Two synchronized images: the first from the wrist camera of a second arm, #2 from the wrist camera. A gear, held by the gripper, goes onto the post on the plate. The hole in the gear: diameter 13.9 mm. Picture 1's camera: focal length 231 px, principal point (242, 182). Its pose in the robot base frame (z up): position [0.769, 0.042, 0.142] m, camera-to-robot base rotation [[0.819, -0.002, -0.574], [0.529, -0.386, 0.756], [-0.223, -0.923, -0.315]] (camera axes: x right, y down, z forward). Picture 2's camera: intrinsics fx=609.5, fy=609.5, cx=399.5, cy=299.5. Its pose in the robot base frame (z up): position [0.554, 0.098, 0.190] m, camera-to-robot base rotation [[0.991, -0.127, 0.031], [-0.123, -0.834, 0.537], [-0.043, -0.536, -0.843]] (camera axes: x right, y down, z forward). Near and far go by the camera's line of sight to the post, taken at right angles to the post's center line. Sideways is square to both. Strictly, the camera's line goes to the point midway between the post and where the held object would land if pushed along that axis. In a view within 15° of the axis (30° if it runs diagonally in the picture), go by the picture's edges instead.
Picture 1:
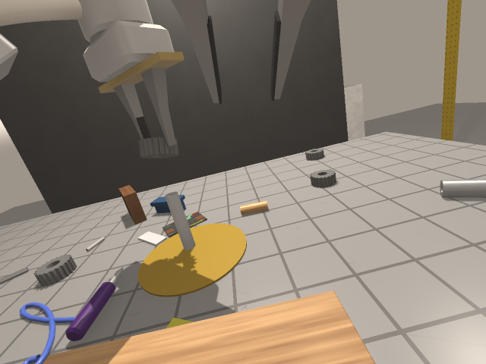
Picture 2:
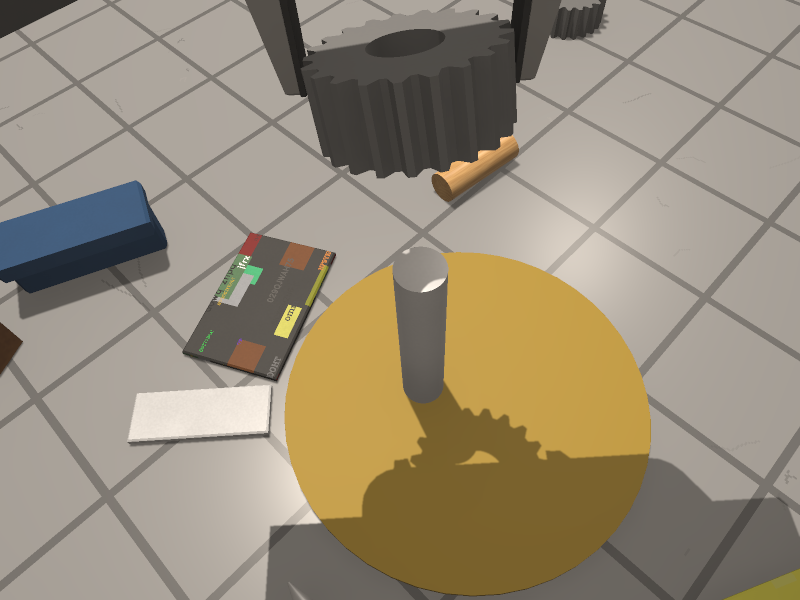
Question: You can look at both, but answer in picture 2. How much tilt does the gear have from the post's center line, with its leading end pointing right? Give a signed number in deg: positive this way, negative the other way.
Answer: 6
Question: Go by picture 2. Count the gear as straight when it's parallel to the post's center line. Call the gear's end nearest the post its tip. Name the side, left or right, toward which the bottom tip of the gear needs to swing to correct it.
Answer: left
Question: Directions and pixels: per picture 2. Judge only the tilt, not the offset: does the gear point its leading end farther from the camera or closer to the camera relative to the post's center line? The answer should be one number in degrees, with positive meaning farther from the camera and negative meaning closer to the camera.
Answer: -18
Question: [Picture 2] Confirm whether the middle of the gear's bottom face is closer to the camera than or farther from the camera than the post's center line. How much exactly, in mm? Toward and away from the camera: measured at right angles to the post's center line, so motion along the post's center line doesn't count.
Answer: Farther, 2.3 mm
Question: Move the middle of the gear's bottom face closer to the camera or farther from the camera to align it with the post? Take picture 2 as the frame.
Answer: Closer
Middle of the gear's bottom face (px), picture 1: (160, 156)
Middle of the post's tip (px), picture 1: (171, 194)
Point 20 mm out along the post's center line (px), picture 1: (165, 177)
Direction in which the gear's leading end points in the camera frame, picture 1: [0.11, 0.99, 0.02]
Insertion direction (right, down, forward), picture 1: [0.22, 0.92, 0.31]
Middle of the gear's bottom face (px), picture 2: (417, 129)
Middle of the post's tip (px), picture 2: (420, 268)
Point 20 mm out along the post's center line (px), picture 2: (418, 215)
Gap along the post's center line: 42.0 mm
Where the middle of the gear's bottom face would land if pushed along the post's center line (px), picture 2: (420, 261)
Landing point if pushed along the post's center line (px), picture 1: (173, 193)
